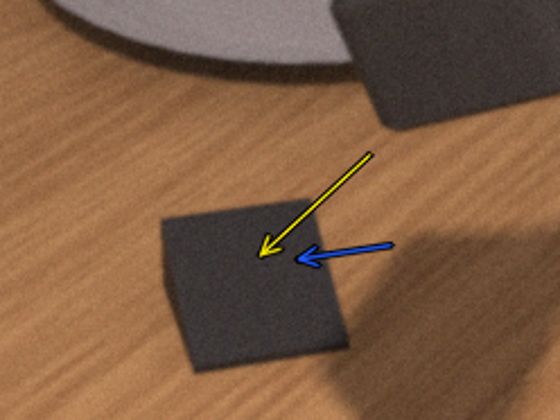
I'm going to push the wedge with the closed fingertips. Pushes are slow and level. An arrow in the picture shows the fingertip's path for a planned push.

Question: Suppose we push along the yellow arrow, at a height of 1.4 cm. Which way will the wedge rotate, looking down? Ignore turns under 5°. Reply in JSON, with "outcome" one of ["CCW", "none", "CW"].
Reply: {"outcome": "CW"}
